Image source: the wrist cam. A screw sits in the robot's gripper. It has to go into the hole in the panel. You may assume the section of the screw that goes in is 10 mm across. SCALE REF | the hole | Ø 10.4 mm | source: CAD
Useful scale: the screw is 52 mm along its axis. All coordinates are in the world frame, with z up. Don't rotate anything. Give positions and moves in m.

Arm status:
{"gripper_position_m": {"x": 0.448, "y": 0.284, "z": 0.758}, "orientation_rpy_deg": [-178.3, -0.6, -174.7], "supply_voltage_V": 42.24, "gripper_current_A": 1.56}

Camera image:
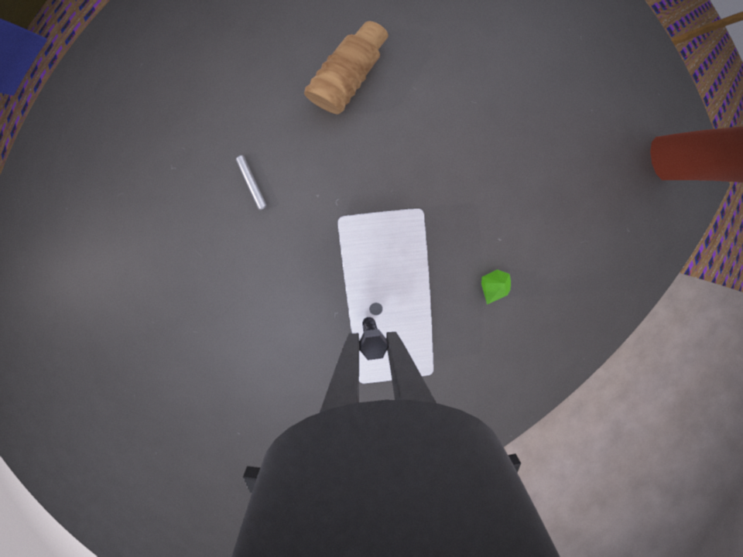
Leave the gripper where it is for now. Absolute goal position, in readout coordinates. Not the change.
{"x": 0.448, "y": 0.284, "z": 0.758}
